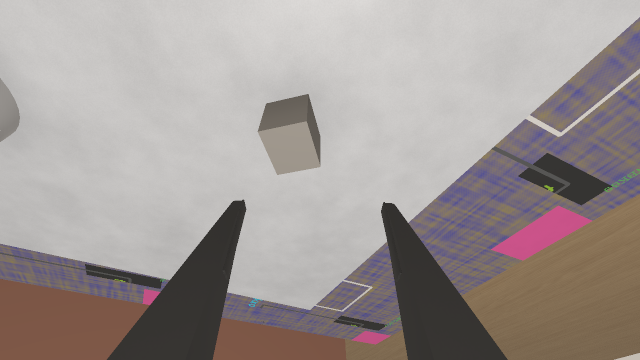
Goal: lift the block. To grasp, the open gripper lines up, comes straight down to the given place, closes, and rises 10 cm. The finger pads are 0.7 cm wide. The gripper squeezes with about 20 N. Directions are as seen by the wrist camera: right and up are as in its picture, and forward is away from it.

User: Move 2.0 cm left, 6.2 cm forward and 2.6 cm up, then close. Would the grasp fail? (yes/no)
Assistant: yes
